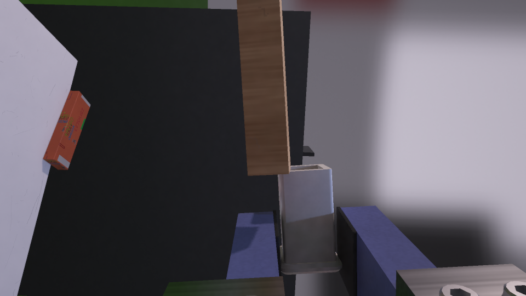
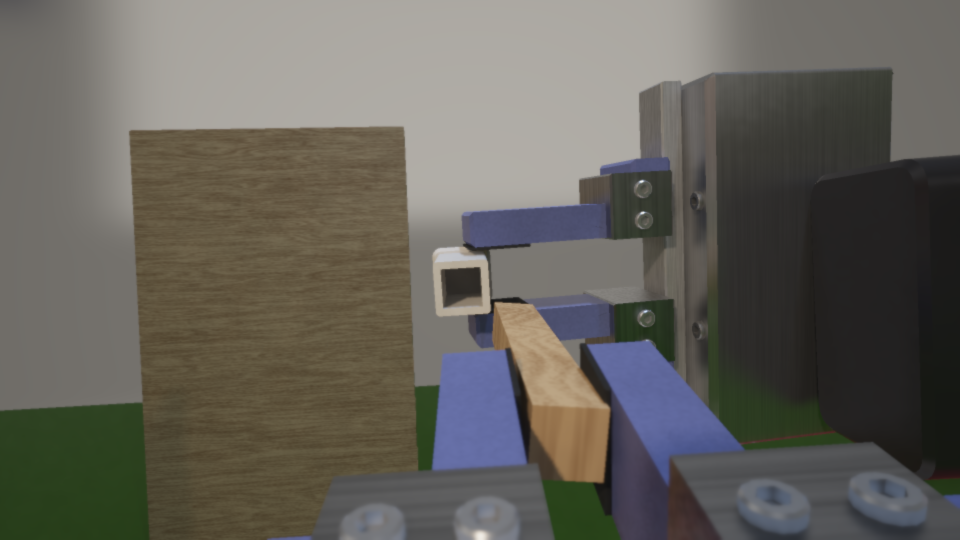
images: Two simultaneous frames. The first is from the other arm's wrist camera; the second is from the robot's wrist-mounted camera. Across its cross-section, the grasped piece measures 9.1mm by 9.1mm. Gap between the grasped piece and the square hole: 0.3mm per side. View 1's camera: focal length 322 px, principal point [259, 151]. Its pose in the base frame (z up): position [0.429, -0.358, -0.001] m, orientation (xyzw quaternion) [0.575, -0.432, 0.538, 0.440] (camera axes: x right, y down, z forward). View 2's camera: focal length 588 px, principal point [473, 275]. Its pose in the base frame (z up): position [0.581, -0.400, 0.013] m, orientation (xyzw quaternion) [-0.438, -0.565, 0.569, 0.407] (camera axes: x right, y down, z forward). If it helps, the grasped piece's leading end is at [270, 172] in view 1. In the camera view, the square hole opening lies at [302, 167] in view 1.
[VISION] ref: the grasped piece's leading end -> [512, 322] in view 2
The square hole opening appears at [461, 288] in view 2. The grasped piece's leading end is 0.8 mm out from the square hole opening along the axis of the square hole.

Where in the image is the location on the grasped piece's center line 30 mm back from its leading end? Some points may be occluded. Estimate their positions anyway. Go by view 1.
[262, 41]
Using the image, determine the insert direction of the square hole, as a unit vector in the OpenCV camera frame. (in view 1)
[0.06, 1.00, 0.05]
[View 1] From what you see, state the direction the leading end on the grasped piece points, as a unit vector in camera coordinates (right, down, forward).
[0.06, 1.00, 0.07]
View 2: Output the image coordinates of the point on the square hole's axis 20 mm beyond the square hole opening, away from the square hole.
[460, 301]
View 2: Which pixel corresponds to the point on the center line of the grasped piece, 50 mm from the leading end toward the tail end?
[541, 385]
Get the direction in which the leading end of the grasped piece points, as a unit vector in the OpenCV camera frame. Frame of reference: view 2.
[-0.03, -0.12, 0.99]
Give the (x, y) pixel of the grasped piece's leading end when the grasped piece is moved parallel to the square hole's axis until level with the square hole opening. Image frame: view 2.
[512, 321]
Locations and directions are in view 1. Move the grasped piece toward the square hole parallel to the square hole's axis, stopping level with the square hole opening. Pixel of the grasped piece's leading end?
[270, 175]
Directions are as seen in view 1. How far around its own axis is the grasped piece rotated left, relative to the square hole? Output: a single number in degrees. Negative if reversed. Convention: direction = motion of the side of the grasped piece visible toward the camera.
7
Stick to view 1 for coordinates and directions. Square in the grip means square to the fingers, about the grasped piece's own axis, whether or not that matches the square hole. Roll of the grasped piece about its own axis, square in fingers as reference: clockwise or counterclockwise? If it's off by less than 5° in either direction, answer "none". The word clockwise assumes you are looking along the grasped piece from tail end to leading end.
Clockwise
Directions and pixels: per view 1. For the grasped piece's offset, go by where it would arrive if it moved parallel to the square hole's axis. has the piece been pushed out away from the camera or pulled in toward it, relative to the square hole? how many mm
pulled in toward the camera, 12 mm
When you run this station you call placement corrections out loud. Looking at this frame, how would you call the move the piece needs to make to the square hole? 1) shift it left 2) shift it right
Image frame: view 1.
2
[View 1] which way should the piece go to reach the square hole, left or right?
right
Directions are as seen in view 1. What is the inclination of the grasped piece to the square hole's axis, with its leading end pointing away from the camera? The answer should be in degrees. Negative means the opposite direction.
1
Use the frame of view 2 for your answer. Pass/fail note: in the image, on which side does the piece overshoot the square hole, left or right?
Right
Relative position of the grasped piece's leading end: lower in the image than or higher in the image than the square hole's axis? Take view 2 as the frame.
Lower
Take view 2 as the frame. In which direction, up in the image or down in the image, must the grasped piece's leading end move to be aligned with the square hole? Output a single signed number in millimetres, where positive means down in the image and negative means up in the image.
-8
